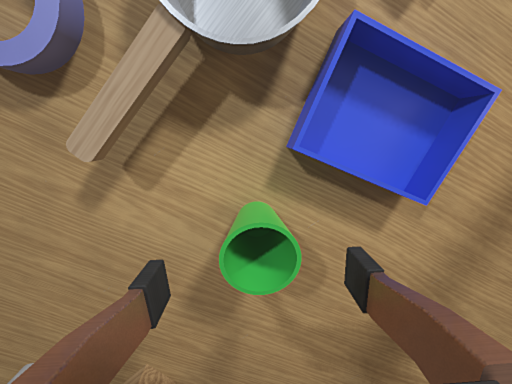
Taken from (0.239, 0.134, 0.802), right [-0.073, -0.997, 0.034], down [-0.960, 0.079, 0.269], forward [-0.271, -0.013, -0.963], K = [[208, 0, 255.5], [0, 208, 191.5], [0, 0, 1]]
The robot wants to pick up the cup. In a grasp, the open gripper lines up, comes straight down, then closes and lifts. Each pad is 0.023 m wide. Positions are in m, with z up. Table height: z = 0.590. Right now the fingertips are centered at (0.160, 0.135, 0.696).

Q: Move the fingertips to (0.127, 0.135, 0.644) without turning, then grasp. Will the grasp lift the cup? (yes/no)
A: yes
